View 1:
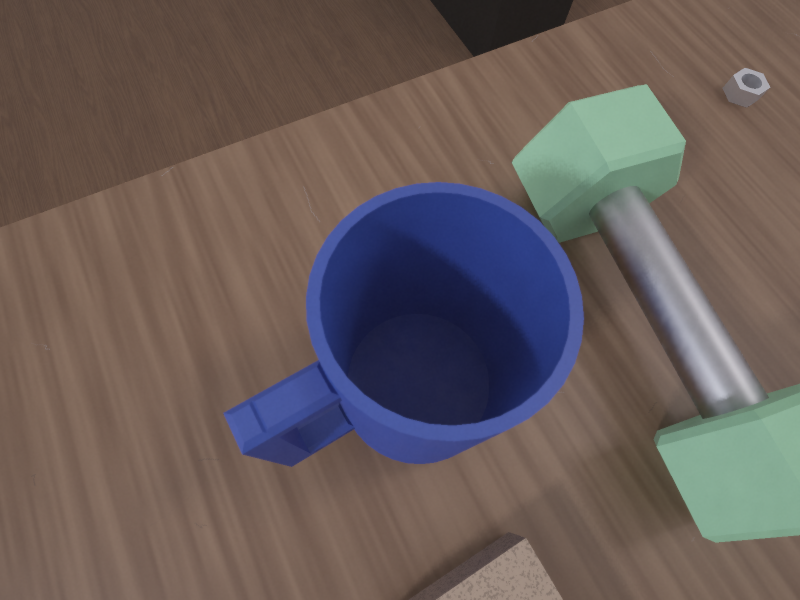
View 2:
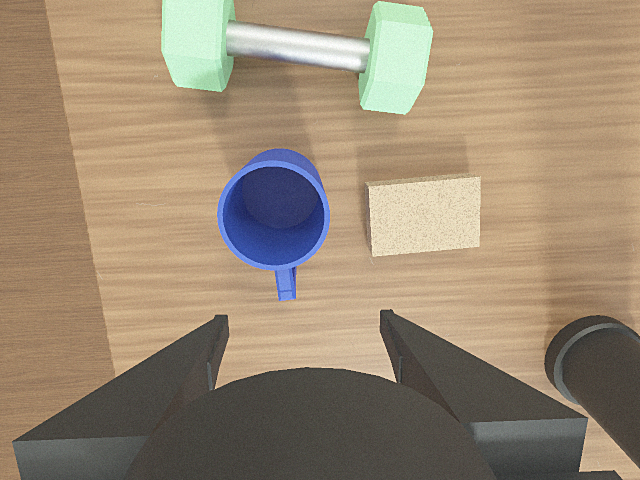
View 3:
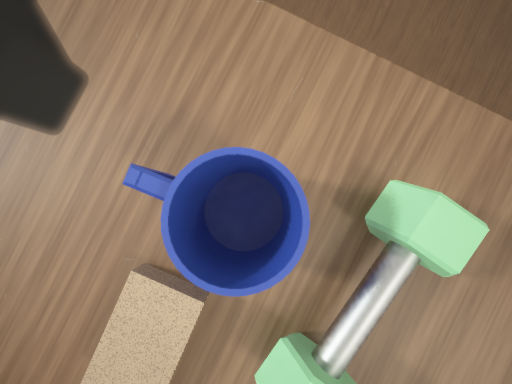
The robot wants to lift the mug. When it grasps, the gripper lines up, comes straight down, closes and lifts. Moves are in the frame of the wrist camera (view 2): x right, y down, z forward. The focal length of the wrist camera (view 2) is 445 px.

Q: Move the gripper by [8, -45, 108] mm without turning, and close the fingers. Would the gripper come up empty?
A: Yes

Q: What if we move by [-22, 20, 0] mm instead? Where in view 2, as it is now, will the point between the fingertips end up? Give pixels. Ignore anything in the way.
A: [249, 373]

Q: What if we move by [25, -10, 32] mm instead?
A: [361, 288]
